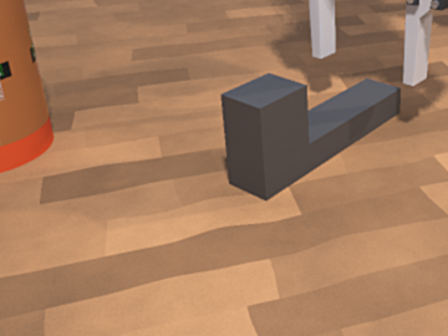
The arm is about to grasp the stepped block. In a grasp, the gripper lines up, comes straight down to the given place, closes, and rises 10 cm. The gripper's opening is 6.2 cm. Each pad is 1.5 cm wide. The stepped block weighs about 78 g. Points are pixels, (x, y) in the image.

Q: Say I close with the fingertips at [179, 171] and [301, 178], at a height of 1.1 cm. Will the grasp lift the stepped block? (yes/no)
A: no
